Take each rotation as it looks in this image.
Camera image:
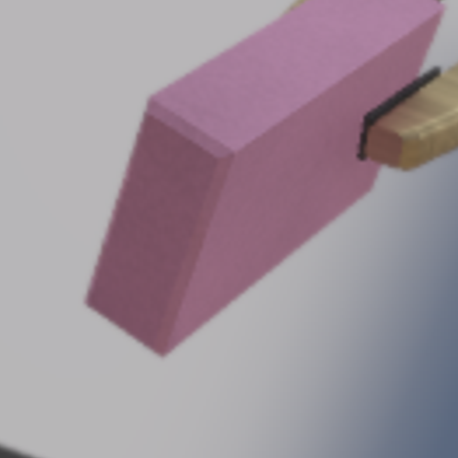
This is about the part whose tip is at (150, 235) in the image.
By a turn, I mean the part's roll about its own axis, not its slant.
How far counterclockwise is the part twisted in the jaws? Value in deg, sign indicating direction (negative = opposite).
-12
